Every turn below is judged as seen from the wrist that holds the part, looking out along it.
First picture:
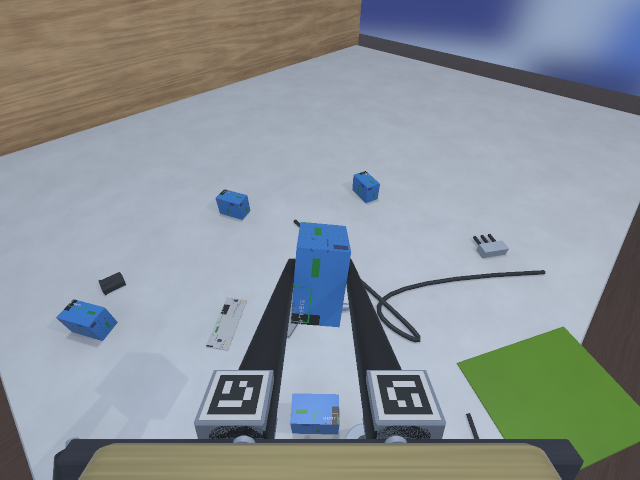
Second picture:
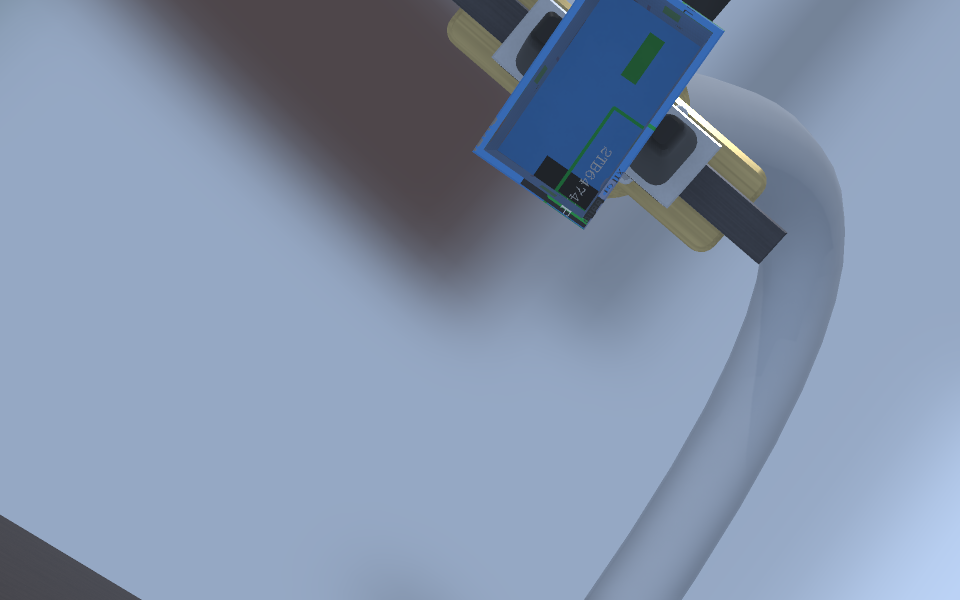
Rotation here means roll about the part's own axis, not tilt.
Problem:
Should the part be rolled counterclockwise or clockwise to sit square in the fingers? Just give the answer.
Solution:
Counterclockwise
